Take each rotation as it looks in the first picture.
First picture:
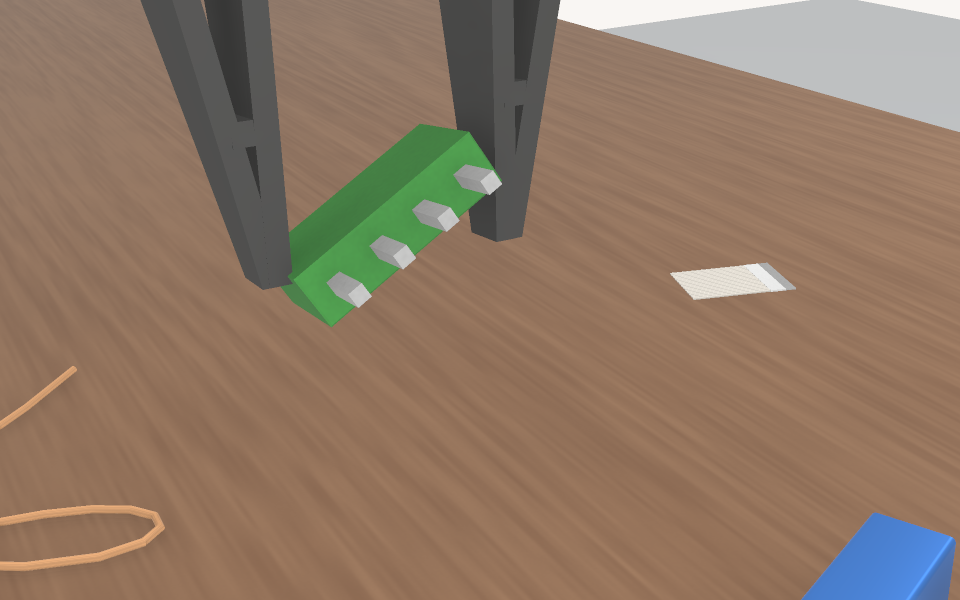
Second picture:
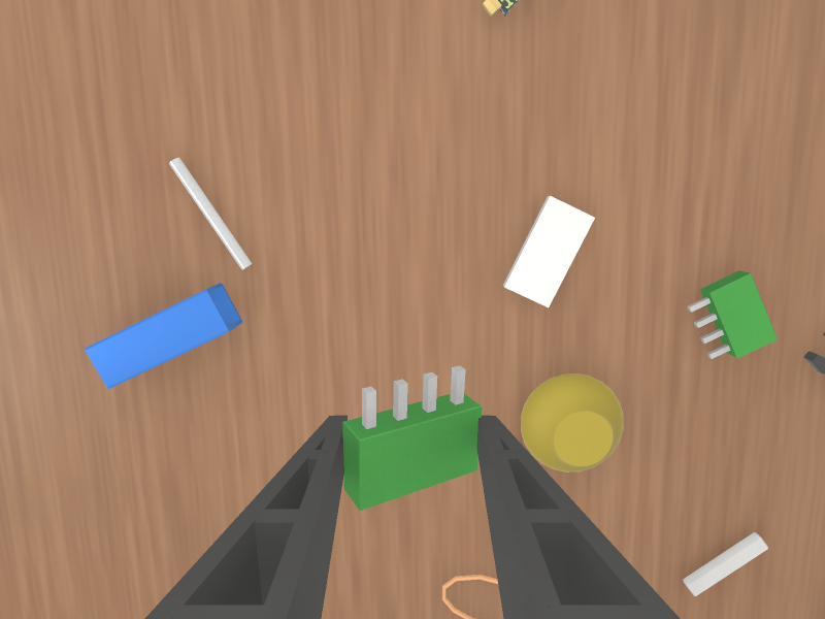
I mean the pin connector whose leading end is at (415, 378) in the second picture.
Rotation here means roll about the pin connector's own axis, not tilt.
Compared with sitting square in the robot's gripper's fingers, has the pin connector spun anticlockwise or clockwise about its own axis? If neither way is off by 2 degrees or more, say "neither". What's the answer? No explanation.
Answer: anticlockwise
